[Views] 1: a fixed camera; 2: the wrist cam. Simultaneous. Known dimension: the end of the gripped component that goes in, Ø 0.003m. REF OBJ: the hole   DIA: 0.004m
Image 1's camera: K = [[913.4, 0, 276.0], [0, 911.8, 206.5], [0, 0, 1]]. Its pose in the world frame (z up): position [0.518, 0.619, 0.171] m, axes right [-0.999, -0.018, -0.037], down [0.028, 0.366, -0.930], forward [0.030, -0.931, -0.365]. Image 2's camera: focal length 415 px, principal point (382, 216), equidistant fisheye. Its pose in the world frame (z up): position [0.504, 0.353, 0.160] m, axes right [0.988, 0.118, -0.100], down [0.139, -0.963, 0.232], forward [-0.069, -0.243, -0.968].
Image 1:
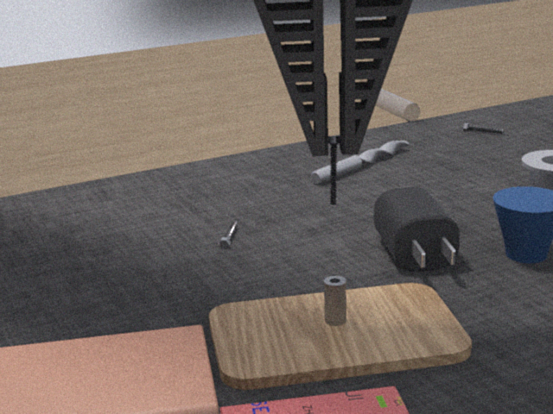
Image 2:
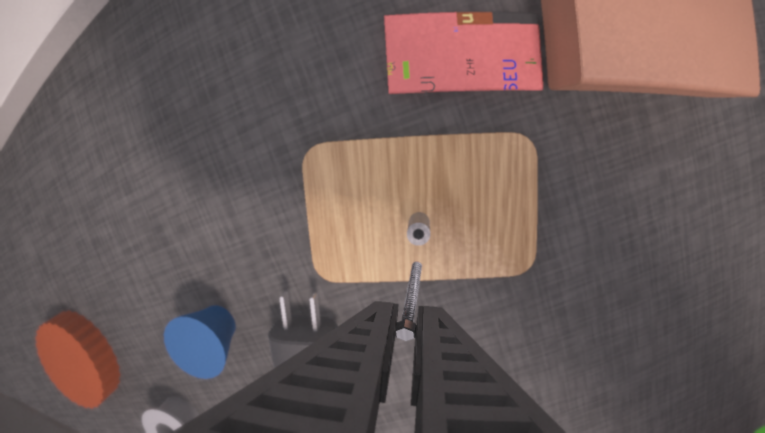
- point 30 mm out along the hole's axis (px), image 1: (333, 205)
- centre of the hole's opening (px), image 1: (335, 280)

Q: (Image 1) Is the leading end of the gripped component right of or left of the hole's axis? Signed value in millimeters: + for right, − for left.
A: 0
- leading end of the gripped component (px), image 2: (417, 265)

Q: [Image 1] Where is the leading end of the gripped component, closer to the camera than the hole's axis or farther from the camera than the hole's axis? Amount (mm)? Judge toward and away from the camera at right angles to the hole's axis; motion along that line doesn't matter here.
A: 1 mm farther

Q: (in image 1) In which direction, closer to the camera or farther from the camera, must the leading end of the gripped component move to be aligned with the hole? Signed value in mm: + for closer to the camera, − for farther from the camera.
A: +1
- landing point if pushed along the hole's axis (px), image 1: (334, 280)
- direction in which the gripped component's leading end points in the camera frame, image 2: [0.17, -0.57, 0.81]

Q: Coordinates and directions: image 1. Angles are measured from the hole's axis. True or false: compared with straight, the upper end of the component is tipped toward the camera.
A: False

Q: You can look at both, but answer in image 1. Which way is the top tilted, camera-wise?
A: Away from the camera.
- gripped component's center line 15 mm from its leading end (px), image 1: (333, 164)
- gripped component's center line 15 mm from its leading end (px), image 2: (410, 304)
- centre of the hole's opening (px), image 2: (418, 234)
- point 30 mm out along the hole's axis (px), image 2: (416, 263)
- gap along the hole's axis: 30 mm
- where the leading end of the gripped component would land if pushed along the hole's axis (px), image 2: (418, 235)

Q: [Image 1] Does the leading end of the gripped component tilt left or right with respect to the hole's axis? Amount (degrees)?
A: 1.4 degrees left
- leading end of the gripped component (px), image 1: (333, 206)
